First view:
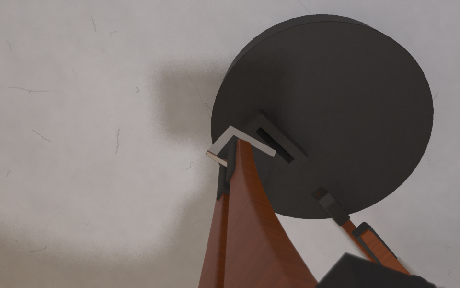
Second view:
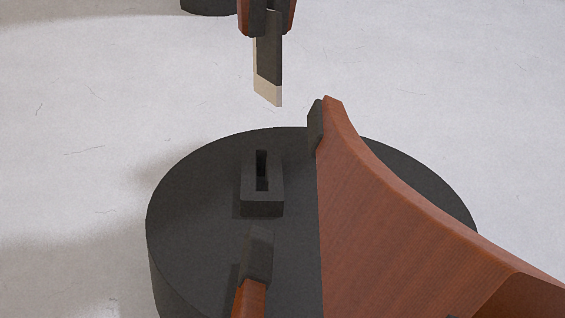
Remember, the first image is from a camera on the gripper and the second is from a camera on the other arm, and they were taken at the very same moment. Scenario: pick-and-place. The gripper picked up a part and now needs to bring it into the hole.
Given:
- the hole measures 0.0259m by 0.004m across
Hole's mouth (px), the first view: (275, 145)
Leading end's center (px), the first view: (252, 139)
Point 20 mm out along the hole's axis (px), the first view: (275, 165)
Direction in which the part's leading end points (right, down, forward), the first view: [0.28, -0.35, 0.90]
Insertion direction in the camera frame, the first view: [0.10, -0.45, 0.88]
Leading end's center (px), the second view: (266, 98)
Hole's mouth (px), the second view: (261, 168)
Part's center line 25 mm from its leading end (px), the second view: (266, 29)
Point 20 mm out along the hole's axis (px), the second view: (264, 121)
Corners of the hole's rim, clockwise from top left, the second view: (256, 149), (266, 149), (268, 190), (256, 190)
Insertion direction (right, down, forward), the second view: [-0.06, 0.83, 0.56]
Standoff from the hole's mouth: 19.9 mm
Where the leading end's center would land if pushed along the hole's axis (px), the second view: (264, 143)
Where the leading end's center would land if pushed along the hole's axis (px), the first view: (254, 122)

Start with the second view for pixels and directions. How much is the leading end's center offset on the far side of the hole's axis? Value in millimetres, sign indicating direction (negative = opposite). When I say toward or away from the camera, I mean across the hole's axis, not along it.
17.2

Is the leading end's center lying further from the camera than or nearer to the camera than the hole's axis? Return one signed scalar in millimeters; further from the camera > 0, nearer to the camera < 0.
17.2

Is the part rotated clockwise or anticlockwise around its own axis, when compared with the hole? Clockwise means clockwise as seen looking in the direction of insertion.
Anticlockwise

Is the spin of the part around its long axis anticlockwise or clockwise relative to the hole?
Anticlockwise

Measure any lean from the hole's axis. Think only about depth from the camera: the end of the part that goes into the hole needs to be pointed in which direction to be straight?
Away from the camera

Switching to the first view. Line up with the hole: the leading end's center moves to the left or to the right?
Right

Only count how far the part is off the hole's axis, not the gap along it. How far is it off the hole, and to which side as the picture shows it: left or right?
11.2 mm to the left
